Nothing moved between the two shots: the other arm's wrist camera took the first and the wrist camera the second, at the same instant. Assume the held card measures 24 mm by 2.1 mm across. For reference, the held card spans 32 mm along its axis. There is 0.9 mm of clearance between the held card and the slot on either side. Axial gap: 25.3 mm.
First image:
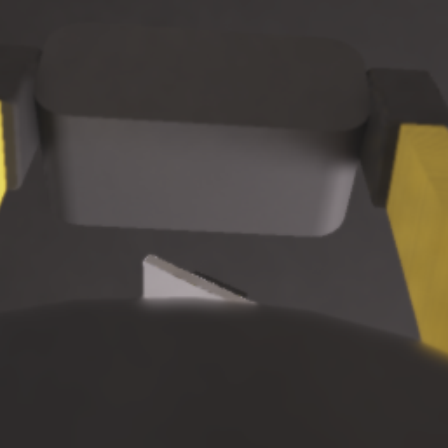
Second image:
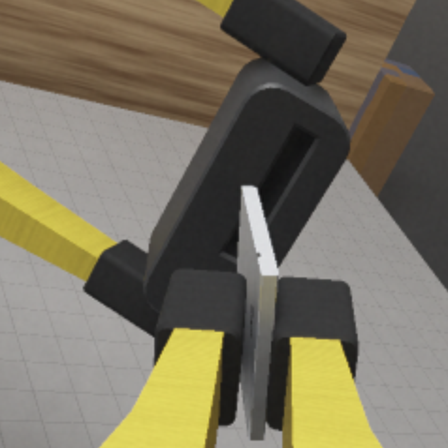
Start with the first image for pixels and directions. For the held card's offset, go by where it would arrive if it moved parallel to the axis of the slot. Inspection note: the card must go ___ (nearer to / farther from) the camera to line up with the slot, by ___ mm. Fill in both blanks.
Farther from, 3.7 mm
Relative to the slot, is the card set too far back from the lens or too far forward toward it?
Too far forward toward the lens, 3.7 mm.
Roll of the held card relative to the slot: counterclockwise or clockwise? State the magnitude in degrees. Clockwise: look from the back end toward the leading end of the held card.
Counterclockwise, 26 deg
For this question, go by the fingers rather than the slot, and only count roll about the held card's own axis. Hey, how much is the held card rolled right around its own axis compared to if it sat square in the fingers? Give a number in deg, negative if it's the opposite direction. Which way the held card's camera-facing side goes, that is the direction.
0
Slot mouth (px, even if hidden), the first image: (234, 178)
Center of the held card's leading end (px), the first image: (202, 283)
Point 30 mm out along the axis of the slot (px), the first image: (224, 283)
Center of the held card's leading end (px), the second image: (244, 262)
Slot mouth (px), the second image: (268, 197)
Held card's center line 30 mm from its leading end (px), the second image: (261, 354)
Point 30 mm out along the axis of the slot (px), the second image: (280, 261)
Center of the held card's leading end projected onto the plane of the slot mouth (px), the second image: (238, 208)
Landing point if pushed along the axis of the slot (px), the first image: (208, 192)
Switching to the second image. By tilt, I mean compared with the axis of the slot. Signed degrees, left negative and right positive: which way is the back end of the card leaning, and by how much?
+2°
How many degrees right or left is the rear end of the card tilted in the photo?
2° right.
